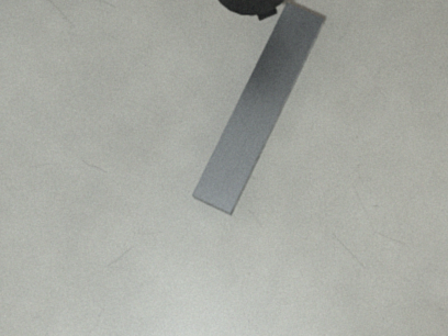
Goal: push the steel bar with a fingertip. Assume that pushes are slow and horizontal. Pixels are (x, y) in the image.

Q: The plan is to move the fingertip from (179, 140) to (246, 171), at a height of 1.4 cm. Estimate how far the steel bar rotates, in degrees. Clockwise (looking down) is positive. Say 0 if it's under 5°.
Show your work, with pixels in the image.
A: In the image, it goes mostly right.
The center of mass is at (259, 108).
The push's line passes below the center of mass.
Pushing right, below the center of mass, turns it counterclockwise.
Answer: -23
